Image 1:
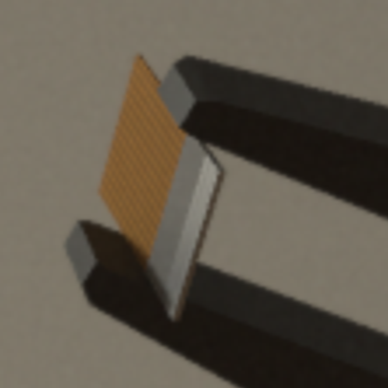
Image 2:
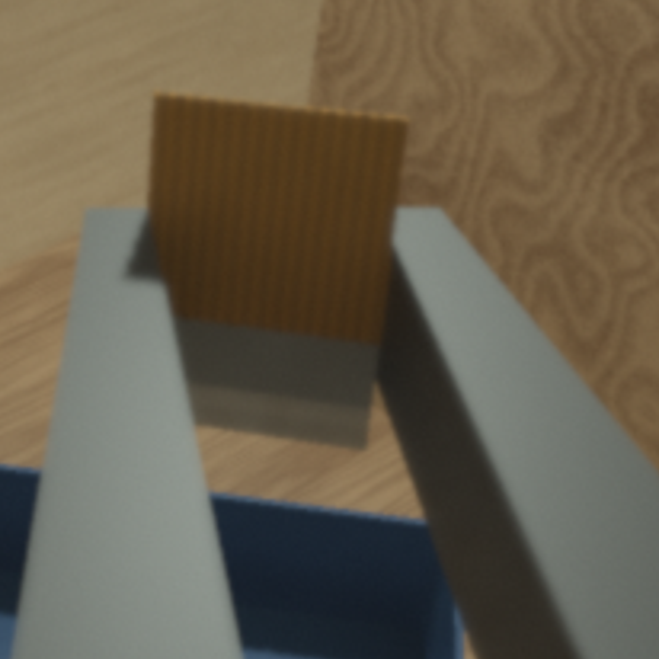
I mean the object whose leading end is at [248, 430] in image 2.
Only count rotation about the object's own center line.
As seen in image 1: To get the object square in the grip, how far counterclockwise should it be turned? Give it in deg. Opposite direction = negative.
-16.4

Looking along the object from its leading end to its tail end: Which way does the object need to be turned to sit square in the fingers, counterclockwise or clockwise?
Clockwise

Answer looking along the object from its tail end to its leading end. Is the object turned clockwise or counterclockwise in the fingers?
Clockwise

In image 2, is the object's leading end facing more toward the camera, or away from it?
Away
